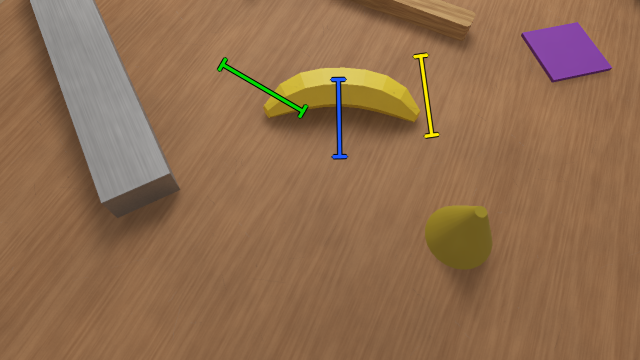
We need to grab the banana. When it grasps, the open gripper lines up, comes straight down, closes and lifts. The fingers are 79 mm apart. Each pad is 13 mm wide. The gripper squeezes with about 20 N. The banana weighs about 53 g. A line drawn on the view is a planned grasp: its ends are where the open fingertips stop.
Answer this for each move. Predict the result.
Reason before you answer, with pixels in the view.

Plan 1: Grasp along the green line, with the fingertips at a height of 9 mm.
Open fingertips: [222, 64] and [302, 111]
Way in: a finger hits the banana at [308, 98].
Answer: A finger hits the banana on the way in.
